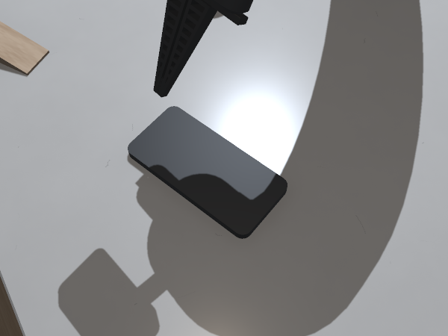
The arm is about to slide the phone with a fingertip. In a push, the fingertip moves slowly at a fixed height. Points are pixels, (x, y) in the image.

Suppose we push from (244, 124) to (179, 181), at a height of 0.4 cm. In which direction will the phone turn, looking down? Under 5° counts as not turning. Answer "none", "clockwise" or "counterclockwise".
counterclockwise
